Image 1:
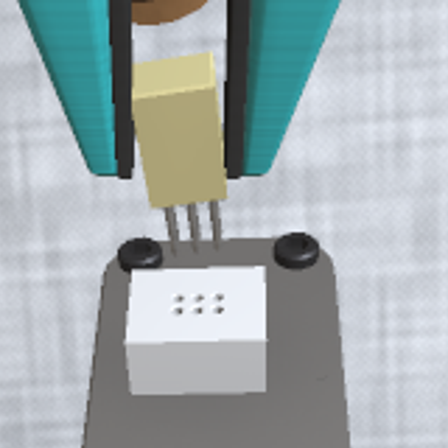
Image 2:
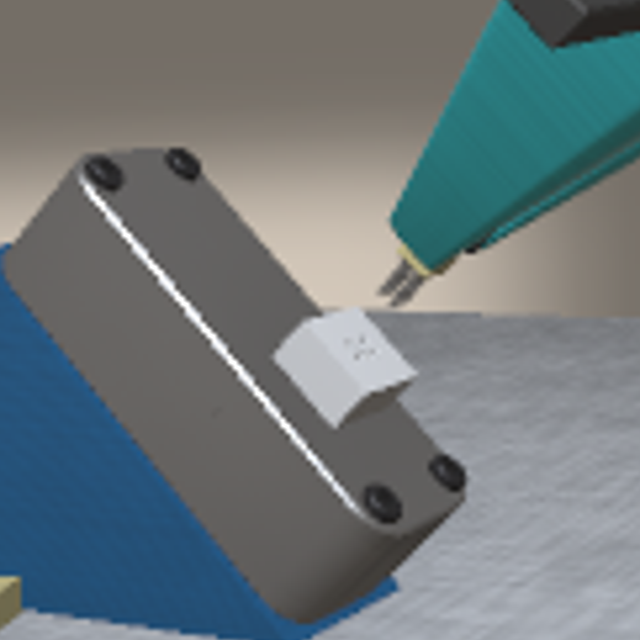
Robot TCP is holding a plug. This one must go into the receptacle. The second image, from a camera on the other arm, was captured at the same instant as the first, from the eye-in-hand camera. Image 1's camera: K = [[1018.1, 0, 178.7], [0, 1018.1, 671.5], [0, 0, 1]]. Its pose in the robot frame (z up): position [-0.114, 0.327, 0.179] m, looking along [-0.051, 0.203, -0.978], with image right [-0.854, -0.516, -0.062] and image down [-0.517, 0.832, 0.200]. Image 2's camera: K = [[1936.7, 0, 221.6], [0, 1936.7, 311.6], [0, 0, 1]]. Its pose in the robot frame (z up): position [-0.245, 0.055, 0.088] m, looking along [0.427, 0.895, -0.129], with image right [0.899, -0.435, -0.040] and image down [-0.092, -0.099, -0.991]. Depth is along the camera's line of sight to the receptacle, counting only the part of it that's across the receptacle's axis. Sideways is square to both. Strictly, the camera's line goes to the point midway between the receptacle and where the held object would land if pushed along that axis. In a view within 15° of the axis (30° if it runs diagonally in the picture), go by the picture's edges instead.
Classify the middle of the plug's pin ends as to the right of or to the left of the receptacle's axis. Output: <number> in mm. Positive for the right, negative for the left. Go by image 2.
-2

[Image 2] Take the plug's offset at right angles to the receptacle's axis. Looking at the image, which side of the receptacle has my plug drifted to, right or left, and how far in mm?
Left, 2 mm

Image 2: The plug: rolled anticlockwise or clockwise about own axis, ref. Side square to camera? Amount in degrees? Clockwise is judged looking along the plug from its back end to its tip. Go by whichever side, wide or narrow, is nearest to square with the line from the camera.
Unclear from this view: somewhere between 30.0° clockwise and 32.0° anticlockwise. A closer look or another angle would help.

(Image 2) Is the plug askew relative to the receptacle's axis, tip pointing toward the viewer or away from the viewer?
Toward

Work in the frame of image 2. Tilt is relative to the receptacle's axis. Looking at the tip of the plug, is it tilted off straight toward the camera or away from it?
Toward
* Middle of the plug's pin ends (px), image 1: [197, 243]
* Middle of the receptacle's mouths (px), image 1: [196, 303]
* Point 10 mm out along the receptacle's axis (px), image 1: [193, 231]
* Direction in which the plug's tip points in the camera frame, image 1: [0.14, 0.49, 0.86]
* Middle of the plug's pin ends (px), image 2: [391, 298]
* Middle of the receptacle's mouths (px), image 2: [361, 348]
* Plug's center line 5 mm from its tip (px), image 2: [411, 274]
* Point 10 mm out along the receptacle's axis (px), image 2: [402, 305]
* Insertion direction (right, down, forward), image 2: [-0.58, 0.66, 0.47]
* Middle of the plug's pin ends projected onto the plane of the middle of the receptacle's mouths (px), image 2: [352, 340]
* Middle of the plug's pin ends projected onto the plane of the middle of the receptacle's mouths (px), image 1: [200, 312]

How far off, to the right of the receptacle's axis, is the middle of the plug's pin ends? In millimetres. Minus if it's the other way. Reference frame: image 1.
0

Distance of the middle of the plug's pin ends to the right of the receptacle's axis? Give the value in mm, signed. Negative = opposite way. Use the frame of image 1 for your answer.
0
